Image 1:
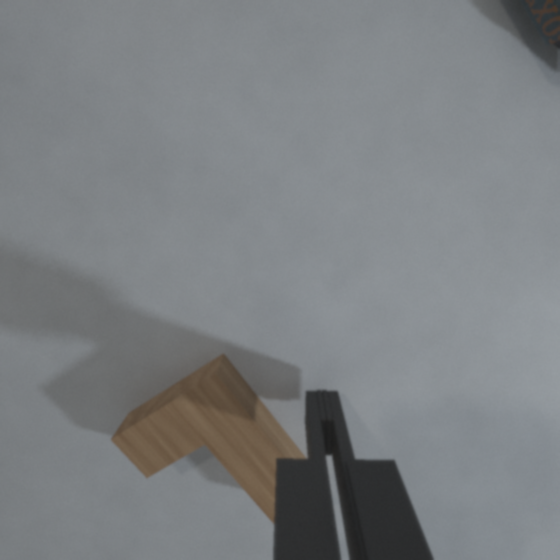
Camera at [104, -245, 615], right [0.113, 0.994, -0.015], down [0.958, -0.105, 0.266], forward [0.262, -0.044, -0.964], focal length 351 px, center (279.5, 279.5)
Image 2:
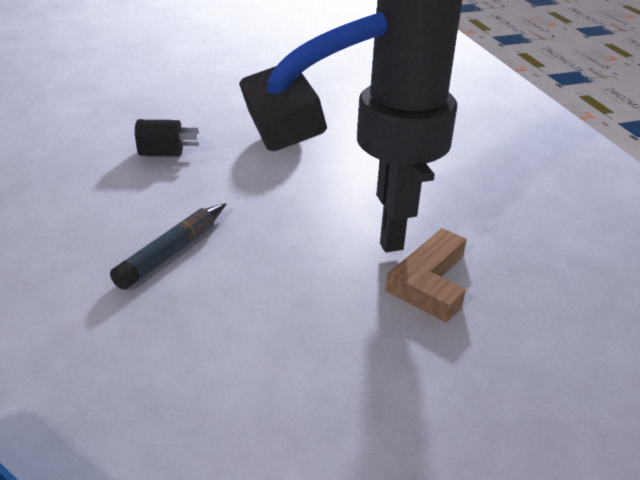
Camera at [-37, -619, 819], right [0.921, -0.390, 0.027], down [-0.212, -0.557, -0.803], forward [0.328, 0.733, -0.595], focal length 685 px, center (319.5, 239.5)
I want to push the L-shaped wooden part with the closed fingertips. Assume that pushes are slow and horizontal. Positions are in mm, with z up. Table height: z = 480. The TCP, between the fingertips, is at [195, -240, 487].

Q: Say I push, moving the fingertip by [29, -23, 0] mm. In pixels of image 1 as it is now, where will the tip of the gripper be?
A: [275, 467]

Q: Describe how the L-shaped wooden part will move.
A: It slides, and turns clockwise by about 25° (seen from above).

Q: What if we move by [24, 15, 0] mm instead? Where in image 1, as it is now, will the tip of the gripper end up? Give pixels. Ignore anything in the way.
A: [361, 450]
